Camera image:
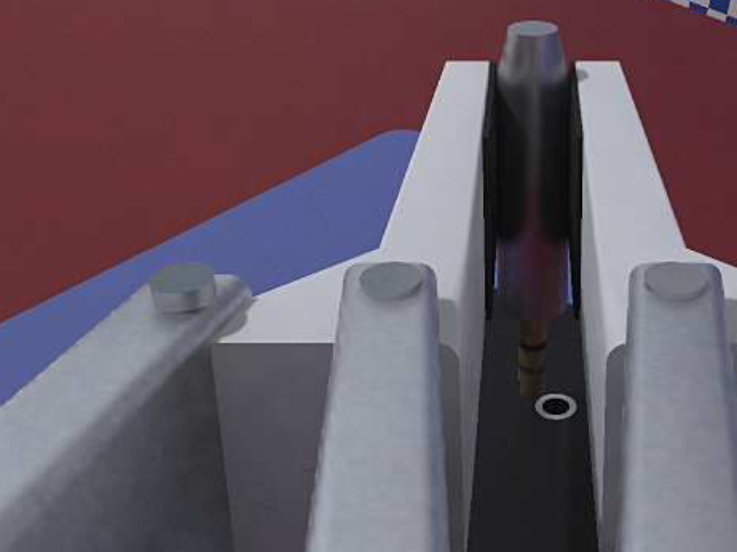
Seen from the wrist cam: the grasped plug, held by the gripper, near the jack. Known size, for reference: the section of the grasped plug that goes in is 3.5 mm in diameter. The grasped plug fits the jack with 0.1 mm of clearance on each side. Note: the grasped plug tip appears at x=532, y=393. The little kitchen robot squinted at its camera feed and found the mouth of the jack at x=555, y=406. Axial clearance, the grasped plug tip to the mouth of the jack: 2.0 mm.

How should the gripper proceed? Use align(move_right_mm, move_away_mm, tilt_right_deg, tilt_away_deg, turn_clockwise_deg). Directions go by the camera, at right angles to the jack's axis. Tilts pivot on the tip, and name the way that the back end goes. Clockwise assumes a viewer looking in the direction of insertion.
align(3.1, 0.0, 0, 0, 0)

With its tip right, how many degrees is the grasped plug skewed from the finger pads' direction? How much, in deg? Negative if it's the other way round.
0

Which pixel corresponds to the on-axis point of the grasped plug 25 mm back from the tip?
x=532, y=226

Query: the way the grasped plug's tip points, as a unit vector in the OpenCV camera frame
[0.00, 0.94, 0.34]

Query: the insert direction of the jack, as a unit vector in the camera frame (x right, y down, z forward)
[0.00, 0.94, 0.34]

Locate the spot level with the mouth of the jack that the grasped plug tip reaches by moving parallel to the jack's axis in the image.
x=532, y=406

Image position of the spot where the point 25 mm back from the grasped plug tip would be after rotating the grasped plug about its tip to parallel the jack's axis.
x=532, y=226
